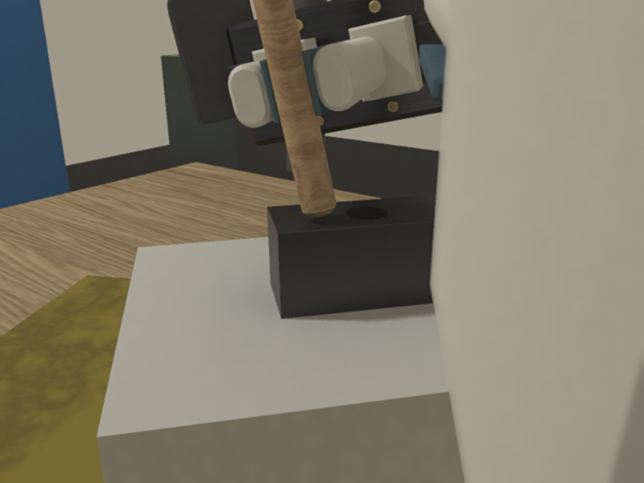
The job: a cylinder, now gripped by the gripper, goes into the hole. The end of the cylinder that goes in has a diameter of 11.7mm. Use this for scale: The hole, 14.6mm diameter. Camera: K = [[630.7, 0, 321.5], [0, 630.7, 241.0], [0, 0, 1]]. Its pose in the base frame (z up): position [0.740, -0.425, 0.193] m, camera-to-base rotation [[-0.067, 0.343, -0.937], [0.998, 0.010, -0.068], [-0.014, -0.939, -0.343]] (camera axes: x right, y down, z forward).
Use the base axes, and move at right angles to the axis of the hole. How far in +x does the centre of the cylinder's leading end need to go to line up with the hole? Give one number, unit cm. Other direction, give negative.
-0.8
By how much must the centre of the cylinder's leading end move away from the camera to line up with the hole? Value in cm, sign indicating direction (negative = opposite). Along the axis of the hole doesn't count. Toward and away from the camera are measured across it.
+0.7
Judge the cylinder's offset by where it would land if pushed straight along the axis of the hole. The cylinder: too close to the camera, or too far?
Too close
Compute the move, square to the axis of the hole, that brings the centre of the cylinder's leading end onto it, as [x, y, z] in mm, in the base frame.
[-8.0, 15.5, 0.0]
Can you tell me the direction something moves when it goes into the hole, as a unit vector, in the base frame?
[0.00, 0.00, -1.00]
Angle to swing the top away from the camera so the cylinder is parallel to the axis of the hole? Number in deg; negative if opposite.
-3
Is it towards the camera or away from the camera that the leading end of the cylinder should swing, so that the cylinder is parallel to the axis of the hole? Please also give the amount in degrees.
Away, 3°
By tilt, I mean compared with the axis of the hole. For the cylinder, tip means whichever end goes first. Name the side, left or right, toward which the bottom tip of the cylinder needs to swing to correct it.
left
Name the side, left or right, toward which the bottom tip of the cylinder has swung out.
right
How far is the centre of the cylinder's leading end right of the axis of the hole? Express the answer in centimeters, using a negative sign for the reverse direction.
-1.6
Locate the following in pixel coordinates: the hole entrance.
(367, 213)
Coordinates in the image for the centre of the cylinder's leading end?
(320, 213)
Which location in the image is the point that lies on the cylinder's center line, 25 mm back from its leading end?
(303, 139)
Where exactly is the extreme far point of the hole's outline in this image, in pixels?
(366, 206)
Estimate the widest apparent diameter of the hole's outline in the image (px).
42 px
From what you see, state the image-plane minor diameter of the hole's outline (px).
13 px
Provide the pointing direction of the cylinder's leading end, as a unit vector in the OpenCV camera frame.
[0.21, 0.93, 0.29]
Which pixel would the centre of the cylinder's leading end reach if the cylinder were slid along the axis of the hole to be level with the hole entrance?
(320, 220)
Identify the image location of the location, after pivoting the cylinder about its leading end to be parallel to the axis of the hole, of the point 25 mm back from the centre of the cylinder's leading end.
(319, 138)
